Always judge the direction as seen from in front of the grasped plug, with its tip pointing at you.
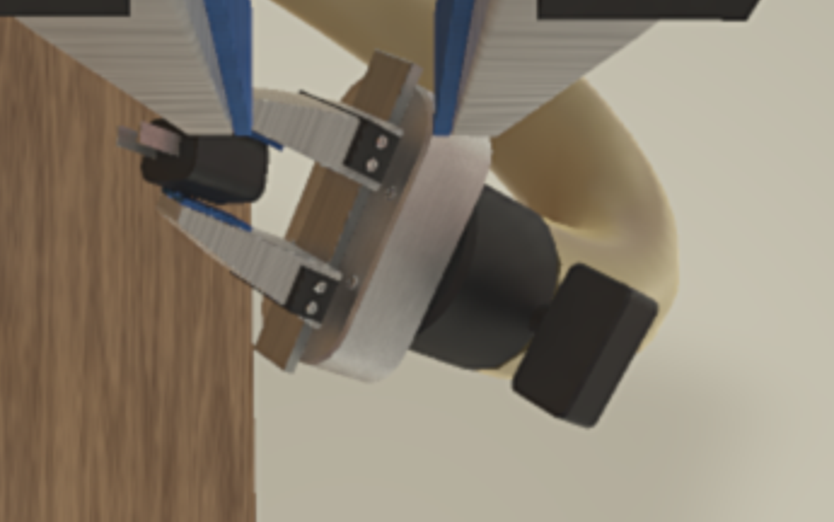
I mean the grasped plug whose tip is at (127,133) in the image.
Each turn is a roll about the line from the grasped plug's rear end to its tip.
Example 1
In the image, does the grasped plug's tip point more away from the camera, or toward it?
toward

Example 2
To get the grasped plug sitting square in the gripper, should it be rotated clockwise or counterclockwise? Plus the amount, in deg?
20 deg clockwise
